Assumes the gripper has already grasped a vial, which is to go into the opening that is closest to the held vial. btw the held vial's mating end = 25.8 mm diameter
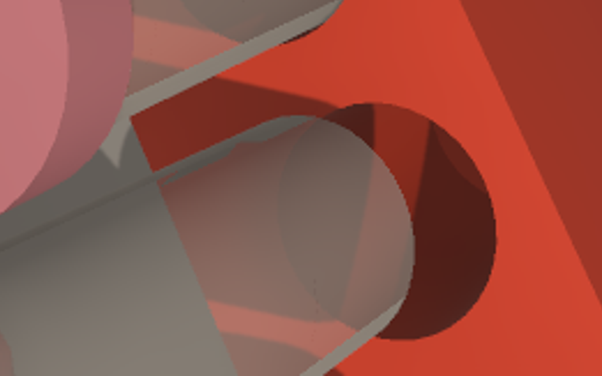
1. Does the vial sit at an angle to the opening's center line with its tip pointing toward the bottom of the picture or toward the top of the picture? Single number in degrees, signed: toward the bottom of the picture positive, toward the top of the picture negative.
1
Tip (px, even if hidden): (314,229)
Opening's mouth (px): (383,221)
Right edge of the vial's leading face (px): (407,246)
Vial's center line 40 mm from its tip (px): (96,359)
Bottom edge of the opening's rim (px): (383,338)
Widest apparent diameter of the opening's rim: 246 px
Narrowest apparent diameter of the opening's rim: 209 px
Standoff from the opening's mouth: 5.2 mm
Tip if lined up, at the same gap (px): (366,235)
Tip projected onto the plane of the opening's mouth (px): (333,215)
